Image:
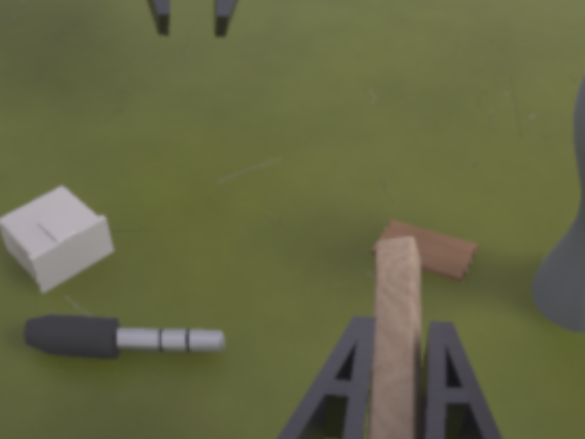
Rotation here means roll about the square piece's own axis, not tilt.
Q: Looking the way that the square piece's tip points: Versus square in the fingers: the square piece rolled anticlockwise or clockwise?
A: anticlockwise

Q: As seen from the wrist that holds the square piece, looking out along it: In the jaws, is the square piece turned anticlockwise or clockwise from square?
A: anticlockwise

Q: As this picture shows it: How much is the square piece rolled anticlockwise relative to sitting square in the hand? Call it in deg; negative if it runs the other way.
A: 15

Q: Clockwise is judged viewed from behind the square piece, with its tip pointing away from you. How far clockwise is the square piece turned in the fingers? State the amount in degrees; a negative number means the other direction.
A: -15

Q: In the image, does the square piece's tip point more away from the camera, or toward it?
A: away
